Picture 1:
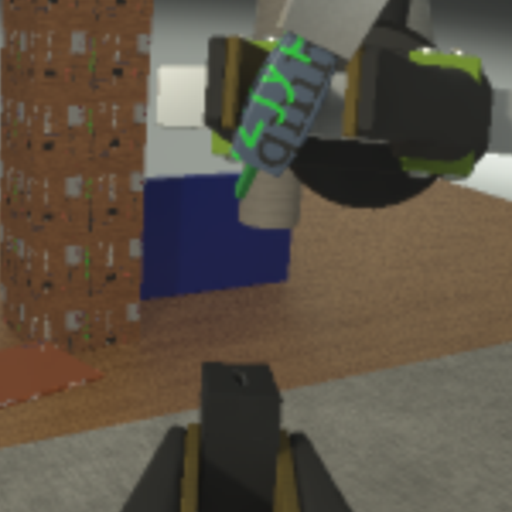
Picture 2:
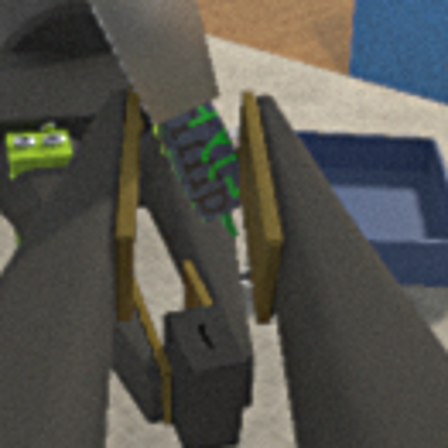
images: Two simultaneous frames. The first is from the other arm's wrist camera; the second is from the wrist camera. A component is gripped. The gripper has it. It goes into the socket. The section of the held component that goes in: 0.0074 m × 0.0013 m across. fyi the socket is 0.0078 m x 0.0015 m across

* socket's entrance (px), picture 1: [240, 378]
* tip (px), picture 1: [239, 194]
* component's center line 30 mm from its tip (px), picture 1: [326, 12]
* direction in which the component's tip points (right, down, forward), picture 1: [-0.42, 0.85, 0.31]
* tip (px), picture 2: [229, 227]
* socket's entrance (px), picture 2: [205, 336]
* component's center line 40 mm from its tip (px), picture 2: [145, 11]
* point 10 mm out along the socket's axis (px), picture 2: [208, 295]
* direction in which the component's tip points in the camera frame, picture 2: [0.30, 0.89, 0.34]
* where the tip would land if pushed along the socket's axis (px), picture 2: [219, 347]
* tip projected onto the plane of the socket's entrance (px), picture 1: [228, 371]
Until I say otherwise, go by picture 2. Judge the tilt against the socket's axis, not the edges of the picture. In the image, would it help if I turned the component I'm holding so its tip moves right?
No
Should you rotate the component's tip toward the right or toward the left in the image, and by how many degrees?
Toward the left, 22°
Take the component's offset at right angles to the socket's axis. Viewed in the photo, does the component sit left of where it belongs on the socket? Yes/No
No
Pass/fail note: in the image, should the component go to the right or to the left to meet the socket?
To the left
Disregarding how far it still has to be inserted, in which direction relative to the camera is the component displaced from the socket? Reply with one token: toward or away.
toward
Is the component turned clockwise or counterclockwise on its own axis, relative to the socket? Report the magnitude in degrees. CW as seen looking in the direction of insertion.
Unclear from this view: somewhere between 21 deg clockwise and 9 deg counterclockwise. A closer look or another angle would help.
